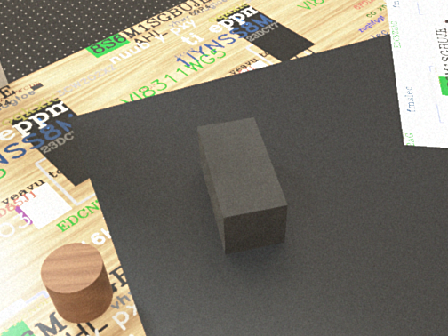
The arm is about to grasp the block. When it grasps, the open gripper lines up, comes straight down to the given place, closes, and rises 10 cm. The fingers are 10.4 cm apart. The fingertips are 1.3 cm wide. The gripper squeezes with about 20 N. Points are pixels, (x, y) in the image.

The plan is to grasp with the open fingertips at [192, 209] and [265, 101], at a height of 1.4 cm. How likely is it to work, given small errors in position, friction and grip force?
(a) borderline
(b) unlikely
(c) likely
a
